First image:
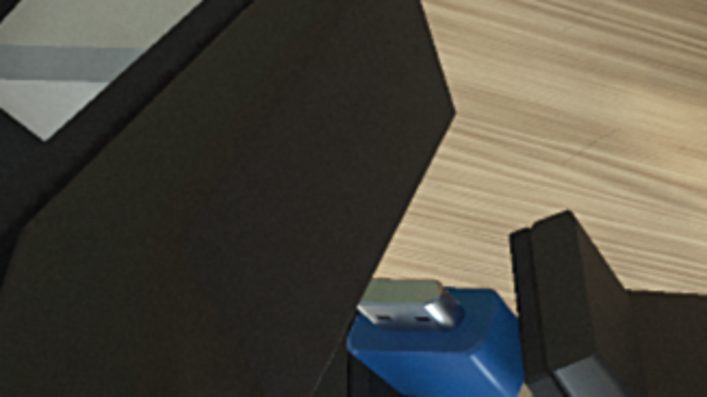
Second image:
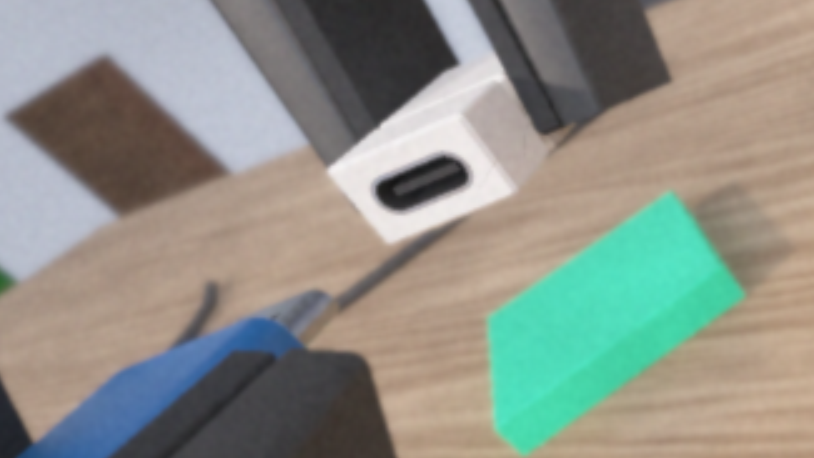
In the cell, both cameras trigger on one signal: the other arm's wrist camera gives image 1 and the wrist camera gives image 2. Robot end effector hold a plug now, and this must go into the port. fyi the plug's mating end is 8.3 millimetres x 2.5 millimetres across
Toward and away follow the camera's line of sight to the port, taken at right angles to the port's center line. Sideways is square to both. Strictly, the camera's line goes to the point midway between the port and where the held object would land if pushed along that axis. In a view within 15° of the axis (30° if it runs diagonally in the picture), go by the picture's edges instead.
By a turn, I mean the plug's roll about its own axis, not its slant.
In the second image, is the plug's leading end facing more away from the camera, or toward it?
Away

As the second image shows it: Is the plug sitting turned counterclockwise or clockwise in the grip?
Counterclockwise
